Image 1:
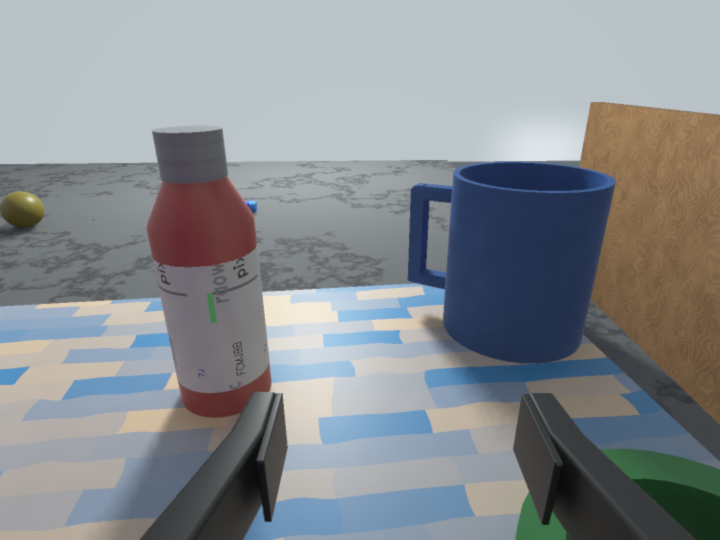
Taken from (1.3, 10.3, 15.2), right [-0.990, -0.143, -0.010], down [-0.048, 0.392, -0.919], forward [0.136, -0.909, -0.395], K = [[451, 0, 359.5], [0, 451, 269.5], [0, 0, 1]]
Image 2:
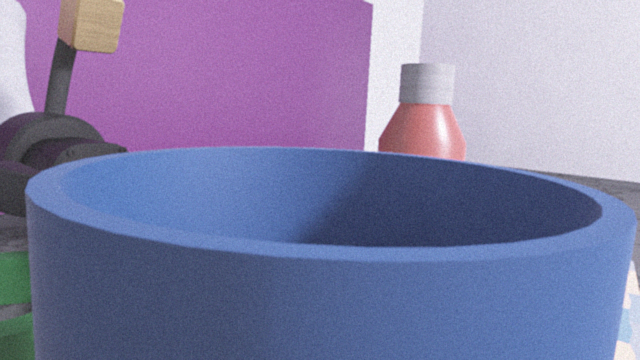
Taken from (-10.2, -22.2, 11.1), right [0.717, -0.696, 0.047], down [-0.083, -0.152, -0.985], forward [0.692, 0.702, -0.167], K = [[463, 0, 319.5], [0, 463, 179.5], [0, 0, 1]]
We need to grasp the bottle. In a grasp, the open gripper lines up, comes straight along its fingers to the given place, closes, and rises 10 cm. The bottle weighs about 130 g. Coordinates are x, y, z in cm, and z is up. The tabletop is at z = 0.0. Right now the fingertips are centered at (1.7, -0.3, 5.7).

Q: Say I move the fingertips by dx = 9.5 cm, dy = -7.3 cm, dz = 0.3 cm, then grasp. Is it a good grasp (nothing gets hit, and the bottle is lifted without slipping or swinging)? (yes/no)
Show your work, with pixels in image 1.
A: Open fingertips: (136, 288) and (281, 288)
Their height above the table: 6.1 cm
Way in: clear.
The fingers overlap it by 1.9 cm from their tips.
Width at the pads: 4.5 cm
Once gripped, the pads press on it about 15° from head-on.
Weight: about 130 g
Center of mass: (212, 291)
The pads can hold that.
Answer: yes

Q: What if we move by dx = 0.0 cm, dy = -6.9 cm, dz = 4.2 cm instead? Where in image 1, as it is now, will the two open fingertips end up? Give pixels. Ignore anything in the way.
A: (328, 220) and (501, 219)

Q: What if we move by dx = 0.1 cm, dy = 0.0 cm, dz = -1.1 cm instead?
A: (284, 446) and (508, 448)

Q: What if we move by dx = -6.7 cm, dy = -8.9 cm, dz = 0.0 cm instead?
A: (484, 299) and (636, 299)

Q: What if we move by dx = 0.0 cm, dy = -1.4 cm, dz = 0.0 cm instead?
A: (297, 391) and (509, 392)
